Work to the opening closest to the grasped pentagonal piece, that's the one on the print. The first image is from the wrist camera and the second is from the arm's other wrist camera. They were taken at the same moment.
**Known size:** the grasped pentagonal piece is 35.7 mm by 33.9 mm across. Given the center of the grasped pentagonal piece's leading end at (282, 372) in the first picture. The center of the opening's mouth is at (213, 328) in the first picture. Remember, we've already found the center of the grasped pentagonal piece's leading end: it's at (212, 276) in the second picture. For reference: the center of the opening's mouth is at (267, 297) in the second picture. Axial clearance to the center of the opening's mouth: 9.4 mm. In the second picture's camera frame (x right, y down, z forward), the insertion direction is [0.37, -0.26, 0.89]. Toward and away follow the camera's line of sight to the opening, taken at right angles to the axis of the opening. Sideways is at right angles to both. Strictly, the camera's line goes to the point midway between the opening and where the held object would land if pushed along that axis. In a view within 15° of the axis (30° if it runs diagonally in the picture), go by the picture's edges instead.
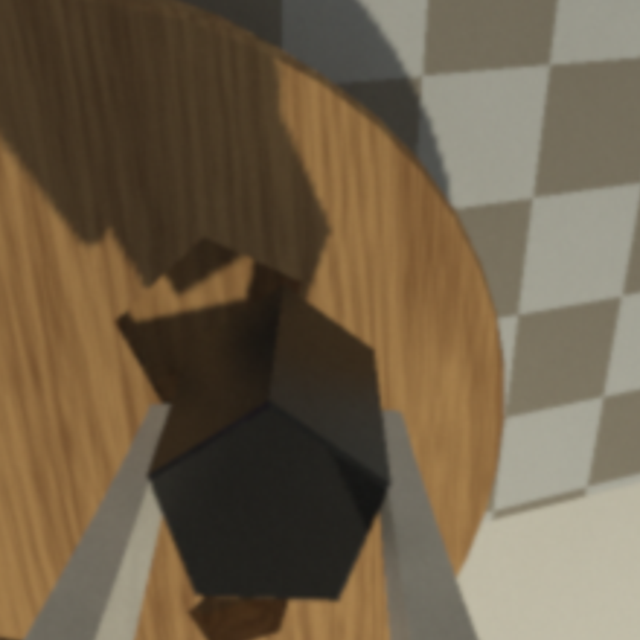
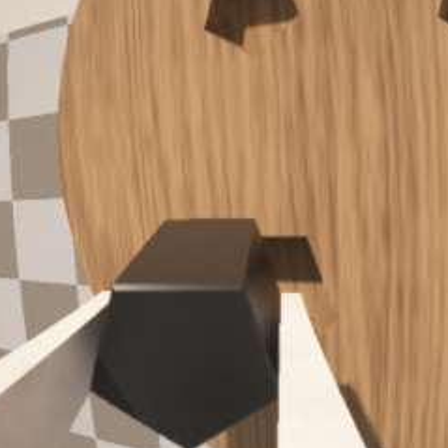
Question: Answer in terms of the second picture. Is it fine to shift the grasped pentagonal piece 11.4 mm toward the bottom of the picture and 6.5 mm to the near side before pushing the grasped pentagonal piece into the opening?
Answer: Not yet. Swing the grasped pentagonal piece's tail end 16° toward the top of the picture and 16° to the far side, pivoting on its leading end. Twist it 5° counterclockwise, as seen from its tail end. Then make that move, and push it straight in.
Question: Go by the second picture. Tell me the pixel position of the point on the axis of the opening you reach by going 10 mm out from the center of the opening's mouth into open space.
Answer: (251, 307)
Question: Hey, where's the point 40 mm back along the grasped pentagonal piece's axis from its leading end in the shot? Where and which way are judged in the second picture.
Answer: (189, 344)
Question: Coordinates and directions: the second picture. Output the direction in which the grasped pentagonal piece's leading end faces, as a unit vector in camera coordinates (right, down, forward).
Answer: [0.00, -0.38, 0.92]
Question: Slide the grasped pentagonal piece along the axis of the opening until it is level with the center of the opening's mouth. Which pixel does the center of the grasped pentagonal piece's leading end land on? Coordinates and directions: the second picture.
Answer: (228, 269)
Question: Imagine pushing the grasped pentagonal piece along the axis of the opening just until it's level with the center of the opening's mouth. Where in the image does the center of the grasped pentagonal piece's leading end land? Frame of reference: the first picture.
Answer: (267, 349)
